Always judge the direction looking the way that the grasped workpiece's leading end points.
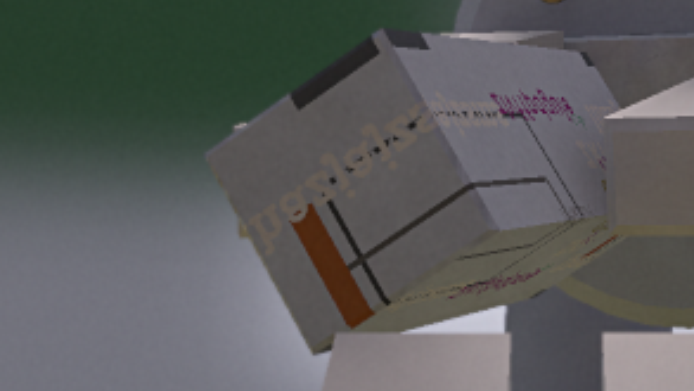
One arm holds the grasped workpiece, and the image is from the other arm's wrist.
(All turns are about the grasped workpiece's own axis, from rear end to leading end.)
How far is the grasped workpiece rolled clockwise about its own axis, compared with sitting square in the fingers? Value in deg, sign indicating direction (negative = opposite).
31
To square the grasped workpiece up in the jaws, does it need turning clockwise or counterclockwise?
counterclockwise
